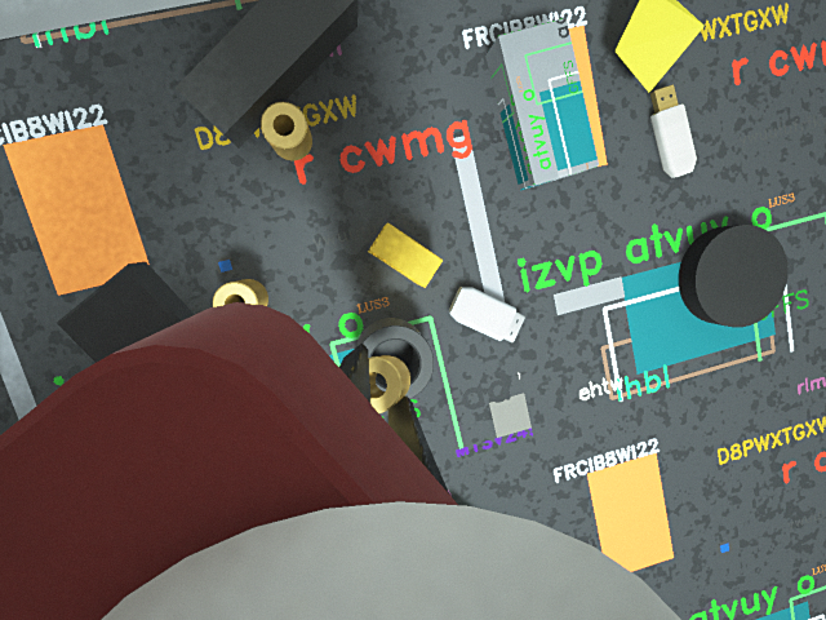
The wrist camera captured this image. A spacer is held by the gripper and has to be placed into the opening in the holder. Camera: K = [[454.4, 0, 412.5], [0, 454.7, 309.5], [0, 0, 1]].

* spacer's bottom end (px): [386, 379]
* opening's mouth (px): [395, 364]
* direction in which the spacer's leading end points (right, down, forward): [0.11, 0.08, 0.99]
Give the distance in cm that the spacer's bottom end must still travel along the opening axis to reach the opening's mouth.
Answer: Can't tell exactly from nearly end-on: probably 1.30 to 3.80 cm. A look from the side would help.
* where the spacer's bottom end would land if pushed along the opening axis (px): [381, 361]
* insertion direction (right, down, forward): [-0.13, -0.12, 0.98]
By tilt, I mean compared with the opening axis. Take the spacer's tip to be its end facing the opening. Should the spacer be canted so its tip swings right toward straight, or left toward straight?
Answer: Left
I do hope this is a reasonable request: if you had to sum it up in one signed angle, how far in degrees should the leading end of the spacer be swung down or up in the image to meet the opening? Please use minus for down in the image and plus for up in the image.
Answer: +12°
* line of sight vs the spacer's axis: 10°
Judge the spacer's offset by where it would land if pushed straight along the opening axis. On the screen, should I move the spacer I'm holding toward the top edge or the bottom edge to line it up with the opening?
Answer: bottom
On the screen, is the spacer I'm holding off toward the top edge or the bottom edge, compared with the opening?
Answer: top
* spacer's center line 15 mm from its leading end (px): [380, 382]
